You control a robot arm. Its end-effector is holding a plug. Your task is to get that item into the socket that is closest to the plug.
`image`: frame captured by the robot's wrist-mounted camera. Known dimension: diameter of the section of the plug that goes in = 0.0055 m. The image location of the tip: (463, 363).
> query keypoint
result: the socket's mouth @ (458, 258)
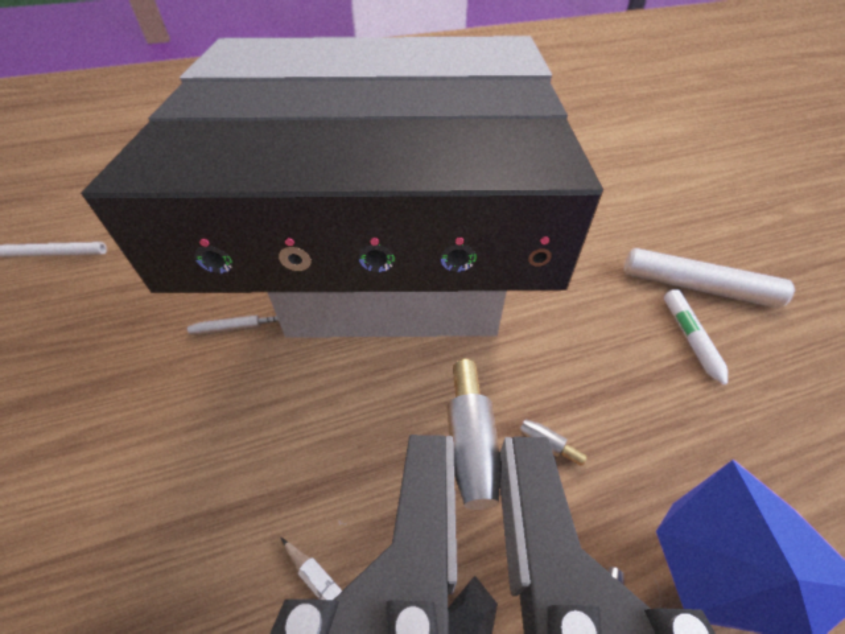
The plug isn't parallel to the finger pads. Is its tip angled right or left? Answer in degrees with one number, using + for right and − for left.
-3.5
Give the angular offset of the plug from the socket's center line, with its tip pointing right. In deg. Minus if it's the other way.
-1.9
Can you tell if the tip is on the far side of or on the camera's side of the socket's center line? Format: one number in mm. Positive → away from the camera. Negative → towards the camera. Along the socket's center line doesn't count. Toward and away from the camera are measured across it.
7.5
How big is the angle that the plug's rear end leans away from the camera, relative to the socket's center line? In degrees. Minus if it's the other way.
0.3
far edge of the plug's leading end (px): (464, 368)
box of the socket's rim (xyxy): [446, 249, 469, 266]
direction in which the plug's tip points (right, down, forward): [-0.04, -0.75, 0.66]
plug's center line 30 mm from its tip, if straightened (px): (475, 496)
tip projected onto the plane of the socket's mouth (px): (456, 278)
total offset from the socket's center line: 7.6 mm
